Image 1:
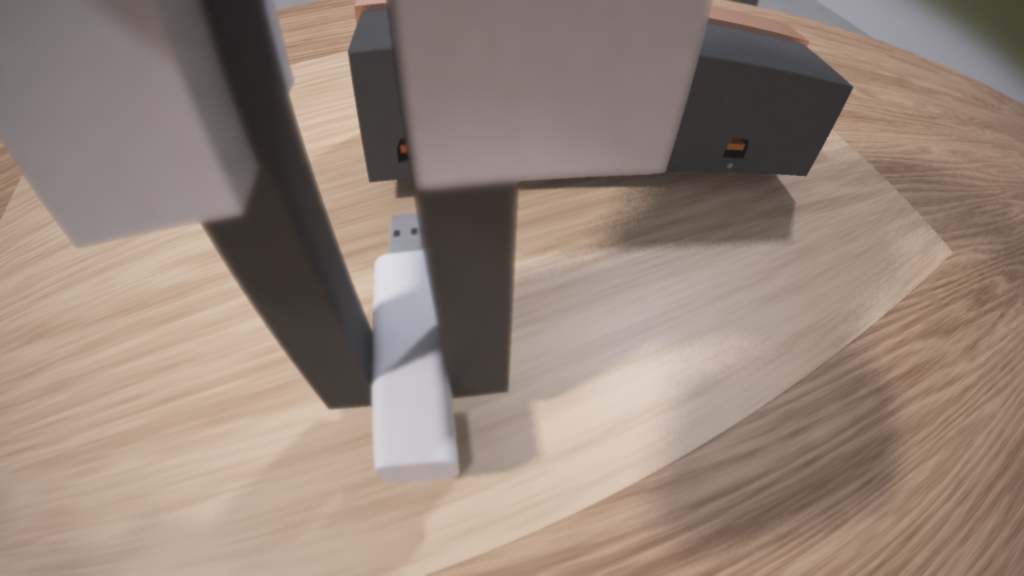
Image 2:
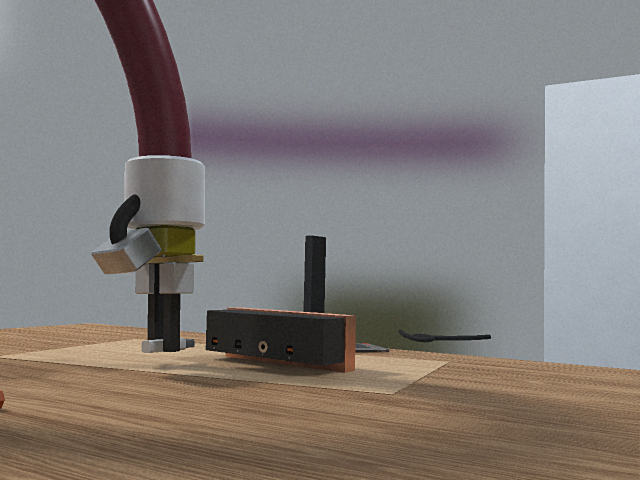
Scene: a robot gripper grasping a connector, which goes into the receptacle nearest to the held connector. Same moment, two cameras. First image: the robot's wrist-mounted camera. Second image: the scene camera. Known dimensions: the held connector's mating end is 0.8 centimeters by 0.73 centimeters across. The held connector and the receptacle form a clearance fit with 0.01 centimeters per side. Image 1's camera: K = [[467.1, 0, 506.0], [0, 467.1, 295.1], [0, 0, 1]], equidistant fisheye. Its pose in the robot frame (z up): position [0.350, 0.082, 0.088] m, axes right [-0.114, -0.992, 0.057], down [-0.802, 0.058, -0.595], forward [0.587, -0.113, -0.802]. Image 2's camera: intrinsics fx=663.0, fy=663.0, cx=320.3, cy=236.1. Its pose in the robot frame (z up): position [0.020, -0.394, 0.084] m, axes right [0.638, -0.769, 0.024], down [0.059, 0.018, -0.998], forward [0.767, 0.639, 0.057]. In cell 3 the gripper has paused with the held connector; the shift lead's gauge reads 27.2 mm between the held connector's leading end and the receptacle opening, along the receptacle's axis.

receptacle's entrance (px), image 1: (413, 149)
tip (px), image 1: (408, 225)
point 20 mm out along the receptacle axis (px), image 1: (413, 201)
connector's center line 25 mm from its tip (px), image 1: (409, 324)
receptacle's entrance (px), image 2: (214, 341)
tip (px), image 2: (192, 342)
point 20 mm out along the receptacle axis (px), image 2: (198, 342)
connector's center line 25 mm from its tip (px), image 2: (170, 344)
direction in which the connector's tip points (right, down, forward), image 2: [0.61, 0.06, 0.79]
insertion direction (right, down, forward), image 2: [0.61, 0.06, 0.79]
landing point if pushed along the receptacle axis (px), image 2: (213, 341)
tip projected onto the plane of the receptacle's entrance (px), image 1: (408, 150)
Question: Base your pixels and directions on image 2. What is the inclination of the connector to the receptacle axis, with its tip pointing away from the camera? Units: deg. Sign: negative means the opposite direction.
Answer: 0
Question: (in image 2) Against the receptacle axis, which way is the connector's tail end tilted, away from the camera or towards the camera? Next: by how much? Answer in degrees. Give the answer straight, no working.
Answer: 0 deg
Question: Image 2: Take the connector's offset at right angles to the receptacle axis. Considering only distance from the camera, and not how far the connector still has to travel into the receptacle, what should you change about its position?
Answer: Move it closer to the camera
